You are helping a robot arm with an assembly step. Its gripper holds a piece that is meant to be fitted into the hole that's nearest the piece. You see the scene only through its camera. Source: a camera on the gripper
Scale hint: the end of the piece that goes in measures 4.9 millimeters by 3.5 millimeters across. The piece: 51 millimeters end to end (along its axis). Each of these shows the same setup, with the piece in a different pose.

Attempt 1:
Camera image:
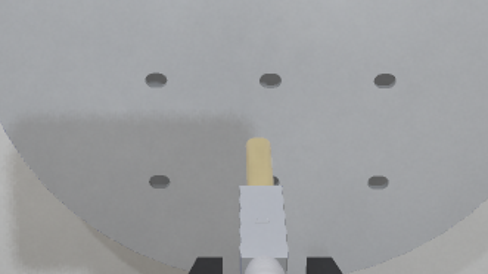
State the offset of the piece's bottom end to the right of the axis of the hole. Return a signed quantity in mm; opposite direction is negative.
-3.7
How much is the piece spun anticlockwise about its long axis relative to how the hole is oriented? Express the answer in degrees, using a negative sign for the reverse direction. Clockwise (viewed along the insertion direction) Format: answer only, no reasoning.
0
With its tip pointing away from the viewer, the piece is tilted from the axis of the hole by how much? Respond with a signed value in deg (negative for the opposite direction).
-9
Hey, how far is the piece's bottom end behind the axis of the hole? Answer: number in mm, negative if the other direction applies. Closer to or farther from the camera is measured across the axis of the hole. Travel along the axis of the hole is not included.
0.6
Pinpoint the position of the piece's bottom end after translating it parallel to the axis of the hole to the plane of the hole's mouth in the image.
(255, 84)
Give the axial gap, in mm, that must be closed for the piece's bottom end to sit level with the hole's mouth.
28.1 mm

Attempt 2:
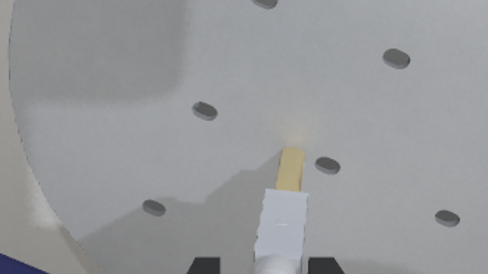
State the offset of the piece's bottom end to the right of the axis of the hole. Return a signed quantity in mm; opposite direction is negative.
-6.9
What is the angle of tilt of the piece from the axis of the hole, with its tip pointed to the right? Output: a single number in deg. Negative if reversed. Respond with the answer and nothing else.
3
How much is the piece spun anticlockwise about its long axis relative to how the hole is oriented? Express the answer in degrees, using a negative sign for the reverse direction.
24
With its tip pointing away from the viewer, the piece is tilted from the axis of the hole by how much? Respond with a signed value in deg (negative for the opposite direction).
2
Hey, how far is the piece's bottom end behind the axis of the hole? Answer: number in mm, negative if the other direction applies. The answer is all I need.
-2.6
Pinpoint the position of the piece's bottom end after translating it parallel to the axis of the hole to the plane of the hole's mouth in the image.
(292, 153)
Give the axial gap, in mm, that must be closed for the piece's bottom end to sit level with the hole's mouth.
0.3 mm

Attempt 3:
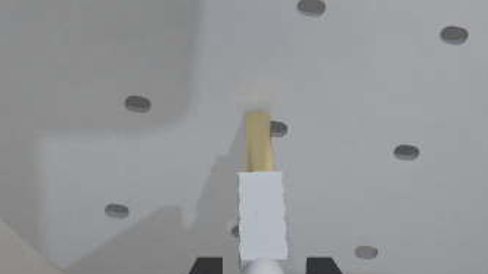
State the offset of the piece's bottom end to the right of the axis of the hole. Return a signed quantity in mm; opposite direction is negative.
-3.2
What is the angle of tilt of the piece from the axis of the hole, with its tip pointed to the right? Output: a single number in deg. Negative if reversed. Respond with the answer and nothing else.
1
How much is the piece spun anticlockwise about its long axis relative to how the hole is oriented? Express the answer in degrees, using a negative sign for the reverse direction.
12
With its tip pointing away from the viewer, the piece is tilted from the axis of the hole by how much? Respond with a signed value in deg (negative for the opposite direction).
-14
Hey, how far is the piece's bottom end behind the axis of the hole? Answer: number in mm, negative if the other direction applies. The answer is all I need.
-3.5
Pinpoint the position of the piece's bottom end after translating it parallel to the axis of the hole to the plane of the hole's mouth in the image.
(257, 115)
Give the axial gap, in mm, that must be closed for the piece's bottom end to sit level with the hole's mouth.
0.6 mm

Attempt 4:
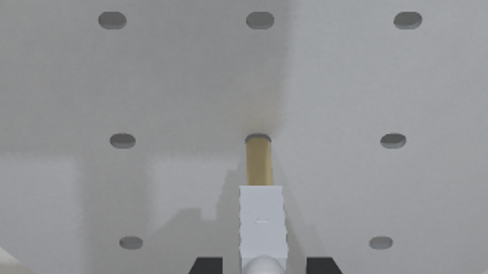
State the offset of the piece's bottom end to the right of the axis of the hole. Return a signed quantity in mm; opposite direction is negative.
0.0
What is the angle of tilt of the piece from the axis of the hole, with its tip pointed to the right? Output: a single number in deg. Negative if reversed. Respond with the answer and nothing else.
0
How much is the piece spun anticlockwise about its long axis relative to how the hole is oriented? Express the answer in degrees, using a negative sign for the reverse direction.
0
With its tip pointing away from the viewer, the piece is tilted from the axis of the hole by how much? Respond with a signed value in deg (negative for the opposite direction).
0
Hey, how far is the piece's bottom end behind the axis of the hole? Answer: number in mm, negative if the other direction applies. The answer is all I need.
0.0
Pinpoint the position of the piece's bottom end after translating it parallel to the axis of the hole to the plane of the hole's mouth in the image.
(258, 141)
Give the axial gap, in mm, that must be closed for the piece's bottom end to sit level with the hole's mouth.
1.1 mm

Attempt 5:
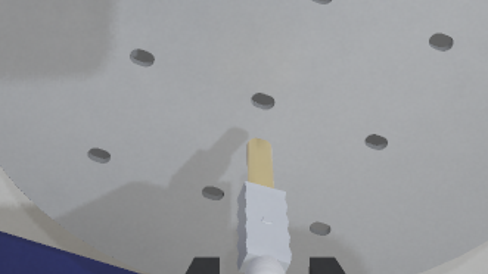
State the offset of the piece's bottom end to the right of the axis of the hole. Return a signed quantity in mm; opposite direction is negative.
-1.2
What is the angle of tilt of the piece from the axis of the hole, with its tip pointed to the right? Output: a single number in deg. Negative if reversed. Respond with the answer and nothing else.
0
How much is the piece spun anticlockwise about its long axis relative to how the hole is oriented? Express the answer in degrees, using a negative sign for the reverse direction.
5
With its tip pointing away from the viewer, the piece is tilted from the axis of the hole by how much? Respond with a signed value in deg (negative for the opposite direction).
1
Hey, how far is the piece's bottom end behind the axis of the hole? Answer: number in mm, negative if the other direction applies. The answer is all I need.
2.9
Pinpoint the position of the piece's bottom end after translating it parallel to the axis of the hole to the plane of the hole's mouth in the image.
(257, 112)
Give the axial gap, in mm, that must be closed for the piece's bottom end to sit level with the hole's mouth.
10.8 mm

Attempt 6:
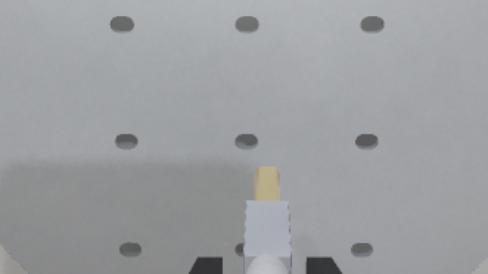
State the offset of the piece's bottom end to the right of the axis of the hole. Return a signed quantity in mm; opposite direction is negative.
3.9
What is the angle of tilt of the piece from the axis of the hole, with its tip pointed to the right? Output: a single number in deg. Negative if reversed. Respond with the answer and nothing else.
2
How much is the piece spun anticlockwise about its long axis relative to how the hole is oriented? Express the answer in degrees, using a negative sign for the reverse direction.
0
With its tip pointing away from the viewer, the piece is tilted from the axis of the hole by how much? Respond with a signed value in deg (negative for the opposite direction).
0
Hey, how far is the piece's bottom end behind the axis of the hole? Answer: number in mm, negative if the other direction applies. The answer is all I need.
-0.8
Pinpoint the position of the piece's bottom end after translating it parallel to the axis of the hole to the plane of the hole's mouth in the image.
(263, 137)
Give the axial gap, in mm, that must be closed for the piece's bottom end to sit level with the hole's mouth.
16.6 mm

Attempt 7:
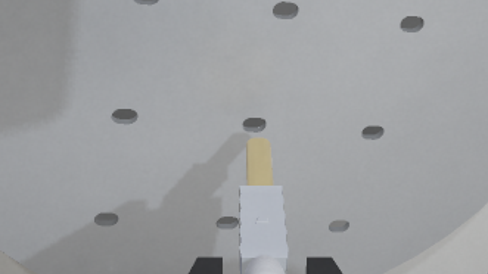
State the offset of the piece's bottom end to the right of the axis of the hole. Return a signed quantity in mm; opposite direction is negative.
-0.4
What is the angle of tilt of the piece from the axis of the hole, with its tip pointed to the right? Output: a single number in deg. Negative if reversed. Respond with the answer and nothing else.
9
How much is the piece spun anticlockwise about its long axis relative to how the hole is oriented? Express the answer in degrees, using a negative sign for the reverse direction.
12
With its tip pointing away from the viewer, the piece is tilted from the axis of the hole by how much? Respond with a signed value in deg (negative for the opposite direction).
4
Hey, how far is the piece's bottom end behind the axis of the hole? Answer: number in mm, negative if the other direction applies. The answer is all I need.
-1.3
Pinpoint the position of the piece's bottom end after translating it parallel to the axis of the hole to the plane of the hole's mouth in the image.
(250, 120)
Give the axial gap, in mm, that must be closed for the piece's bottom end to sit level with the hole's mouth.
7.6 mm
